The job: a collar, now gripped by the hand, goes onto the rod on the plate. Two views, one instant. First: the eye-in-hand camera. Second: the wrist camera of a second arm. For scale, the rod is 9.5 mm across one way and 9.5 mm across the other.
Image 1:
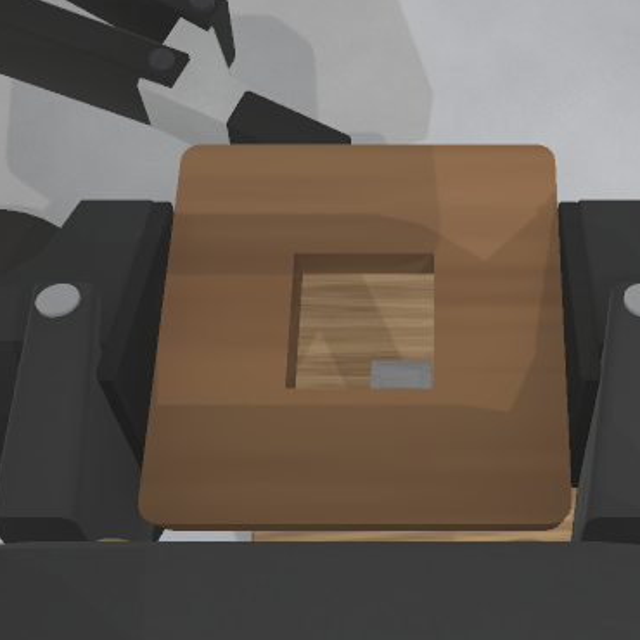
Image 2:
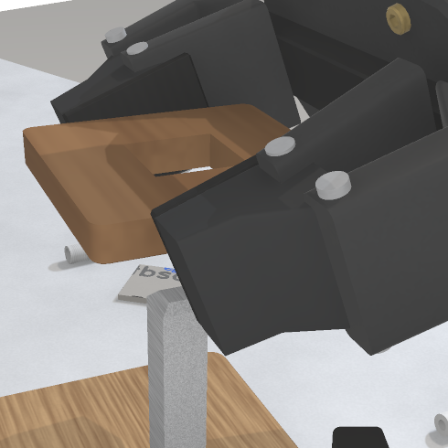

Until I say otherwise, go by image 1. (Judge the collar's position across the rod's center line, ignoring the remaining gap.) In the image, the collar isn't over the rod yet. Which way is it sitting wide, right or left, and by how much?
Left, 3.2 mm

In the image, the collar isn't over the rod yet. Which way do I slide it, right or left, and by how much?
Right, 3.2 mm

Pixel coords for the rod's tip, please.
[400, 386]

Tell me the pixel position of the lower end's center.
[366, 336]

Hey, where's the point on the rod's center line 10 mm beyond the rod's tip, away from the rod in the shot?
[397, 366]

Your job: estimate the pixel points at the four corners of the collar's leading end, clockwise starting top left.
[196, 170], [549, 170], [565, 531], [154, 531]

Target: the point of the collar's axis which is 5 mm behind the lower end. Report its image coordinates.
[363, 323]

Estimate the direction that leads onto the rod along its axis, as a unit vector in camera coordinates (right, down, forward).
[-0.01, 0.36, 0.93]

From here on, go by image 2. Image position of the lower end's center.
[184, 188]

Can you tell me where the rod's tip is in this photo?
[177, 294]

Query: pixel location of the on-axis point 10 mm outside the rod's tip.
[176, 248]

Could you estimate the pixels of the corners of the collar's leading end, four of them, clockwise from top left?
[22, 161], [247, 133], [370, 219], [94, 267]

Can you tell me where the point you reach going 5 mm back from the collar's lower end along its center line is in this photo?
[184, 162]

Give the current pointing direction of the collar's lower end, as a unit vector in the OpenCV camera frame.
[-0.01, 0.88, 0.47]

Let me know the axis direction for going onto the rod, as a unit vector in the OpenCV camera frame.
[-0.01, 0.89, 0.46]

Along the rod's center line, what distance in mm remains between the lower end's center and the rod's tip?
23.8 mm

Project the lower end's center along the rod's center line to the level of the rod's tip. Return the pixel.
[184, 301]

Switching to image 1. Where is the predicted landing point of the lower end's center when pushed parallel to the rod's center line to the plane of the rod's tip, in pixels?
[379, 387]

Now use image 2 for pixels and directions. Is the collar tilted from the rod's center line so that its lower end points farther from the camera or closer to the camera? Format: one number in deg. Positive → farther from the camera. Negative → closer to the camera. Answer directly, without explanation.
0

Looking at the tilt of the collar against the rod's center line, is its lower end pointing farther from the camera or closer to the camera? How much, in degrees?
0°

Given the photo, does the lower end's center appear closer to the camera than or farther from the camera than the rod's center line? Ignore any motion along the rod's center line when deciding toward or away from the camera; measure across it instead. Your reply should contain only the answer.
closer

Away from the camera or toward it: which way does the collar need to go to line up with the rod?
away
